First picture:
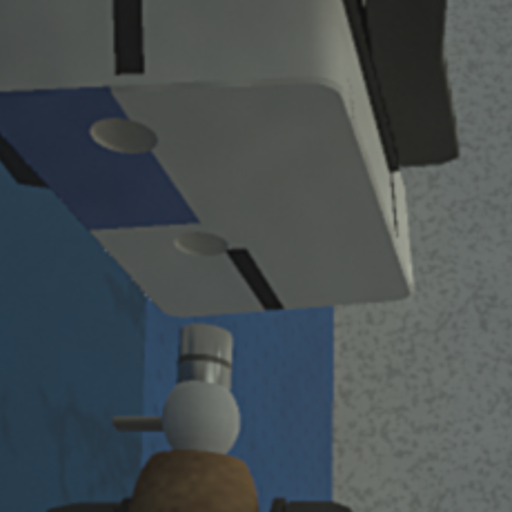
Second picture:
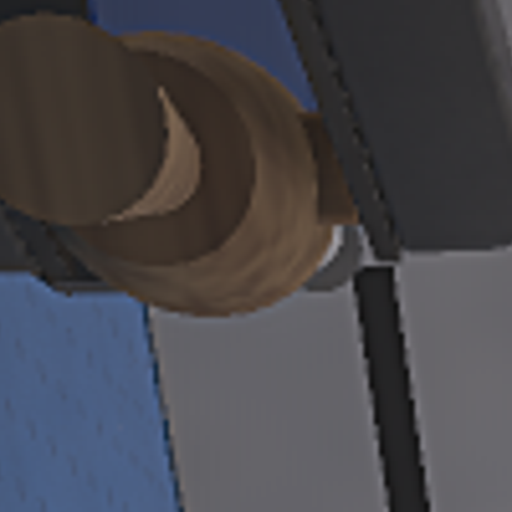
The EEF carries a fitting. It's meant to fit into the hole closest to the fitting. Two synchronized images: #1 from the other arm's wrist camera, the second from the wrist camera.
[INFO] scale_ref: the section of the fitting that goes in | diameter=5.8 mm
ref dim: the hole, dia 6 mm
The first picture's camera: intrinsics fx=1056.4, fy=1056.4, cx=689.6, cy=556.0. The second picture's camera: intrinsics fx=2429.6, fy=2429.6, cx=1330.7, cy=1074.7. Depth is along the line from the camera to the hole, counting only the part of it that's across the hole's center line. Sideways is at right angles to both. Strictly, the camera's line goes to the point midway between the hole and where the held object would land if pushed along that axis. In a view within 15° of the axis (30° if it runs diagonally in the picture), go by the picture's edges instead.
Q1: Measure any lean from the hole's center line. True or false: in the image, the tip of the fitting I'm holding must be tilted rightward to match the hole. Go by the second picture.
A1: False
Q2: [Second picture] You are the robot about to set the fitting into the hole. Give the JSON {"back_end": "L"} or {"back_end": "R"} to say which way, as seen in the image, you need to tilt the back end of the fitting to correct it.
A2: {"back_end": "R"}
